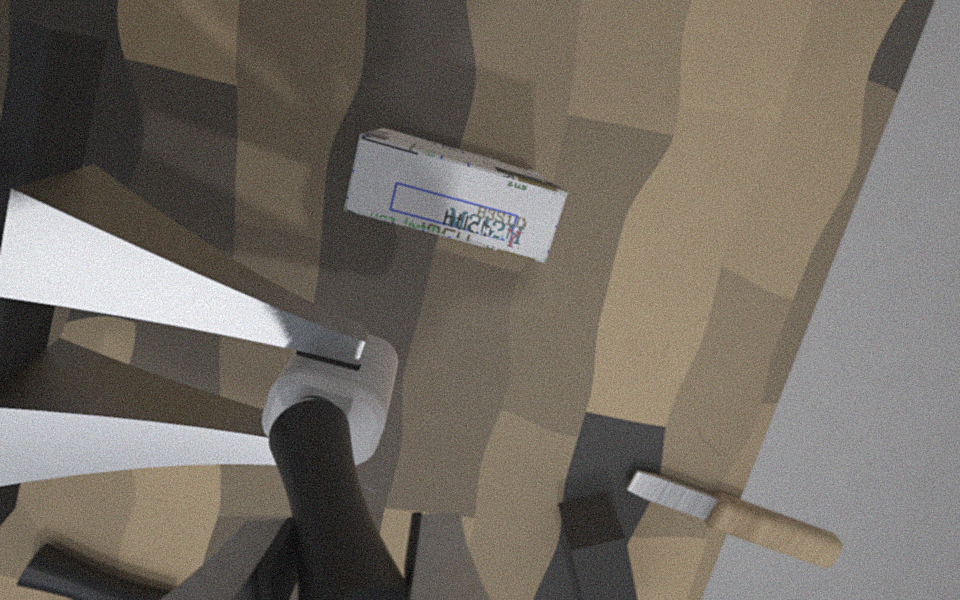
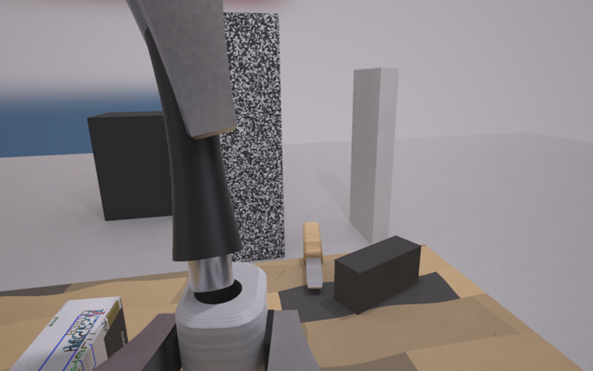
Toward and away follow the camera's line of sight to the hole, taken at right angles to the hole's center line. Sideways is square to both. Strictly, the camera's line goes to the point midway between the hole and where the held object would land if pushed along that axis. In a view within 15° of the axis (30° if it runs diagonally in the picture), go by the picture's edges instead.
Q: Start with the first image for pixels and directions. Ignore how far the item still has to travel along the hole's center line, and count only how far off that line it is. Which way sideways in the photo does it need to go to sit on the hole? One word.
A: right

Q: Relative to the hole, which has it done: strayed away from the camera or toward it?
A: toward

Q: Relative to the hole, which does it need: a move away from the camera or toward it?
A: away

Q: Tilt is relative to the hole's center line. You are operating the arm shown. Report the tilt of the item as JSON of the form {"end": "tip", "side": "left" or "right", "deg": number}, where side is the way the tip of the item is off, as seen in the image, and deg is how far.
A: {"end": "tip", "side": "left", "deg": 18.1}

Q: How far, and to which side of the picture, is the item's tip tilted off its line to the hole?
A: 18.1° to the left

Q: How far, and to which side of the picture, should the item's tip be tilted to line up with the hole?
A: 18.1° to the right
